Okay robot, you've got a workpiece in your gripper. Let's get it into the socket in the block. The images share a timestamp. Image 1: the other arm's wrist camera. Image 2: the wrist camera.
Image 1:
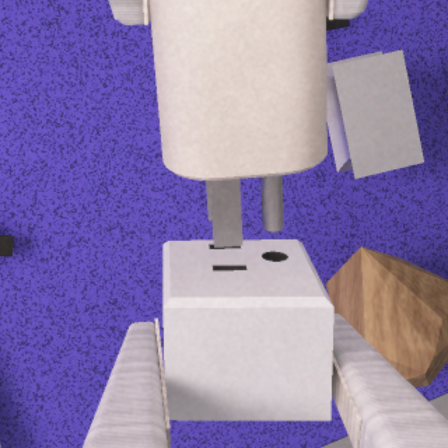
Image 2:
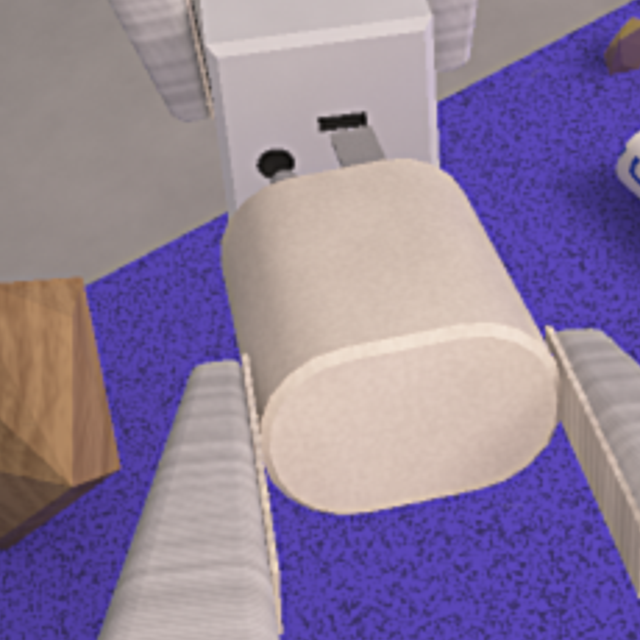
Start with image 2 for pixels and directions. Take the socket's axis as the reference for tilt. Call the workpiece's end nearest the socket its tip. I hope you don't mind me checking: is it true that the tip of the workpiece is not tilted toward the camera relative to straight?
Yes

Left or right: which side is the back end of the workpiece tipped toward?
Right

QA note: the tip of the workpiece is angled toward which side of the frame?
Left

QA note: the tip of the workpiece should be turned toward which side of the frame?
Right

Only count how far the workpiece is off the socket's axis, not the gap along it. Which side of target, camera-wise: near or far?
Near.

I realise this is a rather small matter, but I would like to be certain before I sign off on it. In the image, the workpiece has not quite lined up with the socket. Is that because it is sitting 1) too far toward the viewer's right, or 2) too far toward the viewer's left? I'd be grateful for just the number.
1

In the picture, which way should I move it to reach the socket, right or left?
left

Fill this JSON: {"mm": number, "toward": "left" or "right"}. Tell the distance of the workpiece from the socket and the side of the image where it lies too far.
{"mm": 0.9, "toward": "right"}
